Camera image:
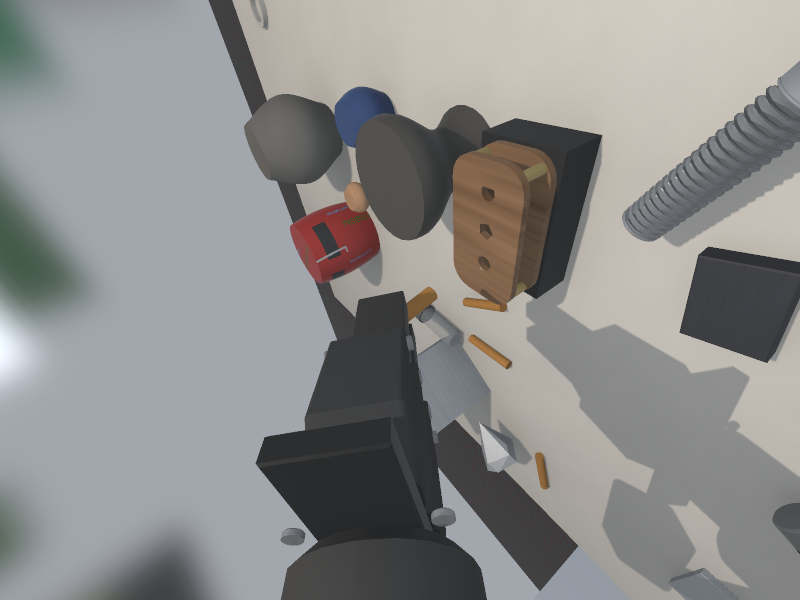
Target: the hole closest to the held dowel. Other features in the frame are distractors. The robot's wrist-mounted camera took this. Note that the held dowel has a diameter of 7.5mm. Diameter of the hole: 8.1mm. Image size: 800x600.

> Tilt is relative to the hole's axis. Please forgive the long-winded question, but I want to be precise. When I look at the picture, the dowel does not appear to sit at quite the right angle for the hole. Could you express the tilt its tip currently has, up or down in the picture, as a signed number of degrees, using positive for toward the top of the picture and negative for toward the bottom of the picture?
+7°
